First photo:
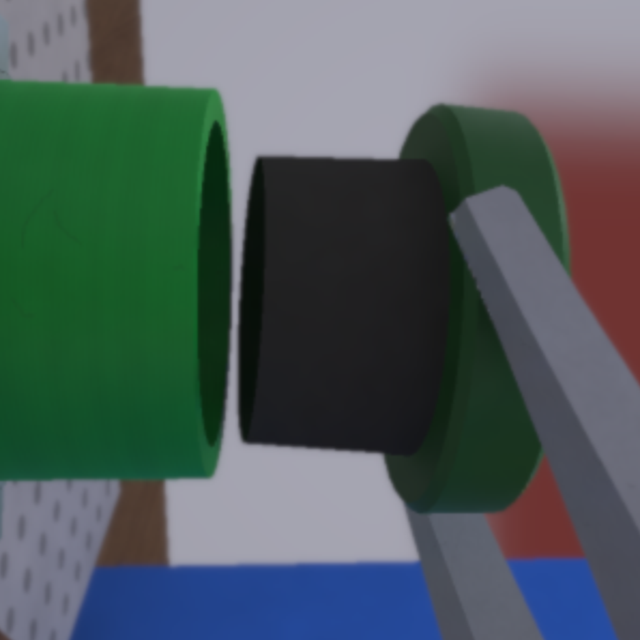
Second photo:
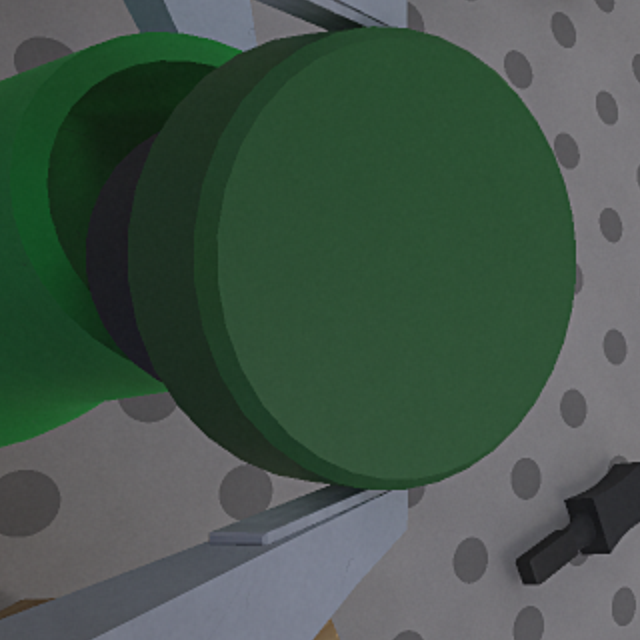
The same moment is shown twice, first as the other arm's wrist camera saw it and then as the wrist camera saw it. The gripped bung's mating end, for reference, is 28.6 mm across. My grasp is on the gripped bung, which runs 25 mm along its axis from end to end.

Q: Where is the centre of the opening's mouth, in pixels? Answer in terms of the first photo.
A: [216, 284]
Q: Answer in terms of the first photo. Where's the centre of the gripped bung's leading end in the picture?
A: [249, 299]
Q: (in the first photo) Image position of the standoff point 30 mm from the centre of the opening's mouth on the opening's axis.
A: [545, 289]
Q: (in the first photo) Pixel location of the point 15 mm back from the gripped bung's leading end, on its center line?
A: [404, 306]
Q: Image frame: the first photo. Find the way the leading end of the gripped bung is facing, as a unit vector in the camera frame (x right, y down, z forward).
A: [-0.95, -0.05, -0.29]
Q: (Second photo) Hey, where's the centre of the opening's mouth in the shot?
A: [215, 207]
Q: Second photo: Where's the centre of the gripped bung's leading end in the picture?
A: [239, 258]
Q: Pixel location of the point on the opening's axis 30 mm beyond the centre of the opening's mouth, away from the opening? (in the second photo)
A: [439, 150]
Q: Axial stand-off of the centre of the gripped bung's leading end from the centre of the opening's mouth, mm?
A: 2.6 mm
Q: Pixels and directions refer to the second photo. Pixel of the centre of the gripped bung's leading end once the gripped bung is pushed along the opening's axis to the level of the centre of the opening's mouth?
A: [221, 262]
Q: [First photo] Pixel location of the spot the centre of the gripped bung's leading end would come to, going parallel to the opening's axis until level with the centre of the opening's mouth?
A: [221, 298]
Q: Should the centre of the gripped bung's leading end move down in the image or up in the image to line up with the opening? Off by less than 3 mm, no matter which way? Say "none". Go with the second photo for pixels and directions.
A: up
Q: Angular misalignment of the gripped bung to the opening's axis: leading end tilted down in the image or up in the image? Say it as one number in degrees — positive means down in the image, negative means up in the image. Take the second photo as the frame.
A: -8.6
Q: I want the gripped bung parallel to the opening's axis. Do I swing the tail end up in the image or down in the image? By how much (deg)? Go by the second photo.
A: 8.6° up
